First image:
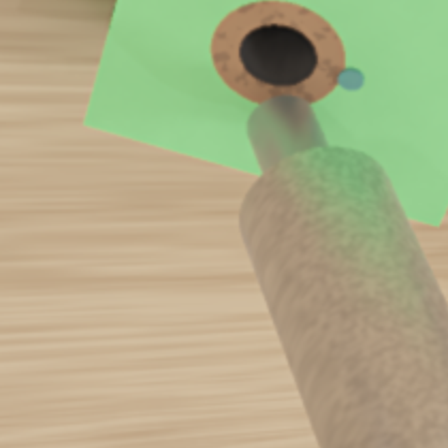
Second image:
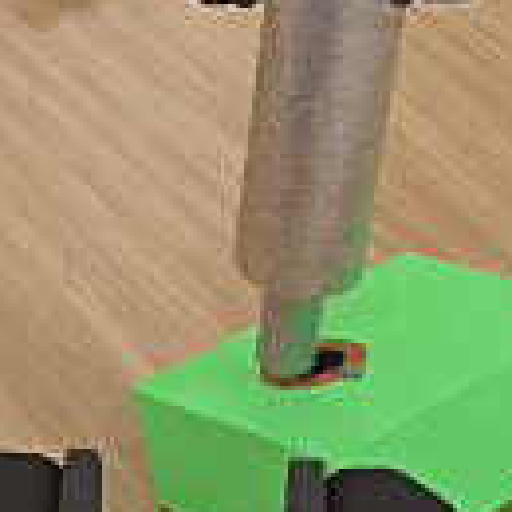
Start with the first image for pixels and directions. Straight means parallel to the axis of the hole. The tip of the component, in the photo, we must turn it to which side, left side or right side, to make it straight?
right
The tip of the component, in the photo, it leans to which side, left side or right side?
left
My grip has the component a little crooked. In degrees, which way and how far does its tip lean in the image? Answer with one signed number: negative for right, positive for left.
20°
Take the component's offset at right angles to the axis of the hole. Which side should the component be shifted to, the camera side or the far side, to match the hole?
The camera side, 4.4 mm.
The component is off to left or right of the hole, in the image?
Right
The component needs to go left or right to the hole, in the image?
Left
